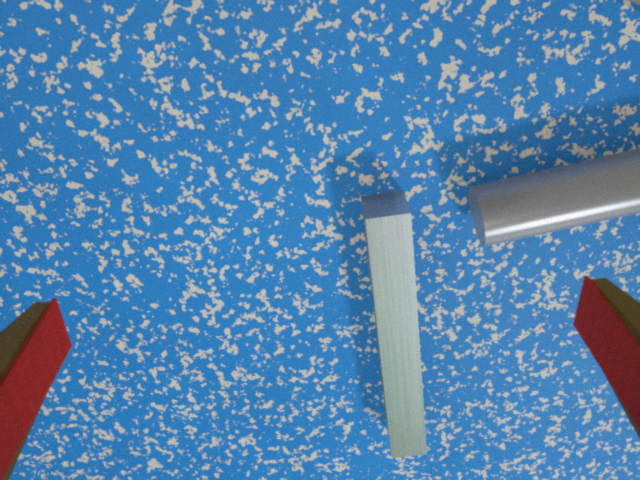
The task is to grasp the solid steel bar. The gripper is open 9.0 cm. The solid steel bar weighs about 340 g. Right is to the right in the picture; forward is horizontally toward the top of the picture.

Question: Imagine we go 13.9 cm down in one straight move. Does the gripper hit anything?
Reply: Yes
